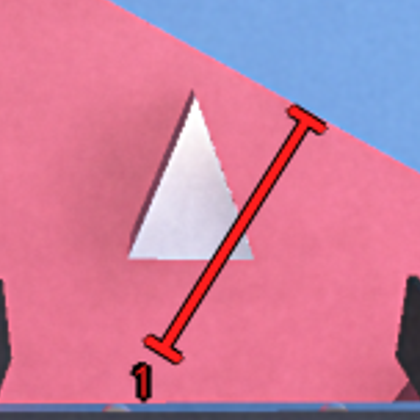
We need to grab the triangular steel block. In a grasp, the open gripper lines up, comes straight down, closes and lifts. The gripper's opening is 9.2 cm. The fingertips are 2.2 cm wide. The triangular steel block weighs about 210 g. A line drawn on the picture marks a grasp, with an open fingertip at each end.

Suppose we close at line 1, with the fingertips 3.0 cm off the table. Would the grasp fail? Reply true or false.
true
